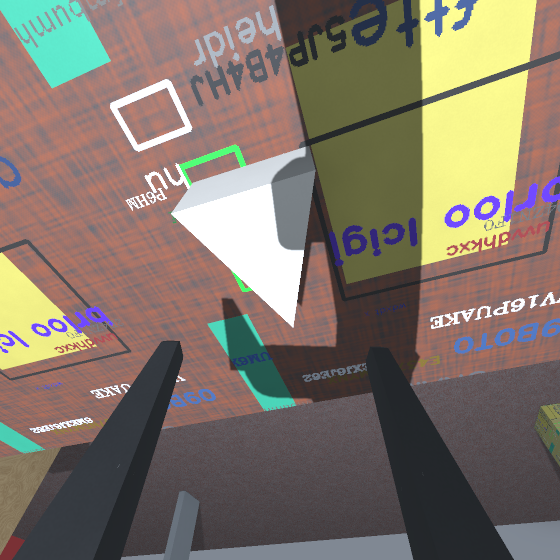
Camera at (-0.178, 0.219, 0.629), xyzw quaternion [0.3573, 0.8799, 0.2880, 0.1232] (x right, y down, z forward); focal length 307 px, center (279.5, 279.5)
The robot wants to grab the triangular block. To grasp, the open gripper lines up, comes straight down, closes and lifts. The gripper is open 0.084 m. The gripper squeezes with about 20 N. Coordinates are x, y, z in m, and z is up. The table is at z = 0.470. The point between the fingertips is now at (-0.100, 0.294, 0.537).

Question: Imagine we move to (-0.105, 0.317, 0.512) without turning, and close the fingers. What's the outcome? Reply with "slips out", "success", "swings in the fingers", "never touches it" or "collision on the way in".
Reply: never touches it

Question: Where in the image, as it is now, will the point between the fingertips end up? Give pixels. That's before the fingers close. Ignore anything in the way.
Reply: (312, 330)

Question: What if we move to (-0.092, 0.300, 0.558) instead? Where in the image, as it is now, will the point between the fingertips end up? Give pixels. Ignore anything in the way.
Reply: (272, 405)

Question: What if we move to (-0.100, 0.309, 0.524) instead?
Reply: (296, 344)

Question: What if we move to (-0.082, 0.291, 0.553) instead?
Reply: (241, 395)

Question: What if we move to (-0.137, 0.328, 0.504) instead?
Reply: (371, 301)

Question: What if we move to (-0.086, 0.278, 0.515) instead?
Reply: (235, 313)

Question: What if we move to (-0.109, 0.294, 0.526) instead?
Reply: (289, 322)

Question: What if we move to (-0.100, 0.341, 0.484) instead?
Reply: (328, 322)

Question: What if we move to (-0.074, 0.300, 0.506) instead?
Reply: (252, 334)
